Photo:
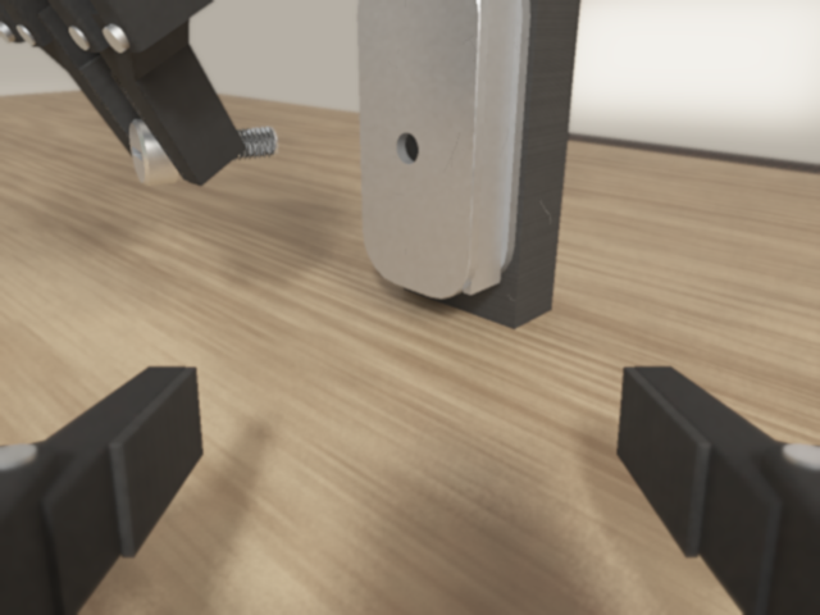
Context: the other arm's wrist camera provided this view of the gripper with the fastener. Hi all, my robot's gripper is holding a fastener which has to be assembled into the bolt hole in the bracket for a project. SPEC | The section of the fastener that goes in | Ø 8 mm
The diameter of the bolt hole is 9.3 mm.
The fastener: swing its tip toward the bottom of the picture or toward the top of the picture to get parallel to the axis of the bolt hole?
up

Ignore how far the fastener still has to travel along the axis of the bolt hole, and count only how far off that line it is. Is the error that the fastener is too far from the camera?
Yes

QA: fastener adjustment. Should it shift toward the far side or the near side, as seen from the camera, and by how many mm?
Near side, 7.2 mm

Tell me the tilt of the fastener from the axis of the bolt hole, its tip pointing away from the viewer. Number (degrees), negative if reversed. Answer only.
-14

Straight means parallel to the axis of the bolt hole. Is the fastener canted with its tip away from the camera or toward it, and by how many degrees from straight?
Tip toward the camera, 14°
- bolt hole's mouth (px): (407, 148)
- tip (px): (272, 141)
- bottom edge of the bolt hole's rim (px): (409, 164)
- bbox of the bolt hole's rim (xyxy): [396, 132, 418, 164]
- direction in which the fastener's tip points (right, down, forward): [0.85, -0.20, 0.49]
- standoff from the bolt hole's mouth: 41.1 mm
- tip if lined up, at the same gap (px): (294, 169)
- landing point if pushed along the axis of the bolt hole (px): (386, 125)
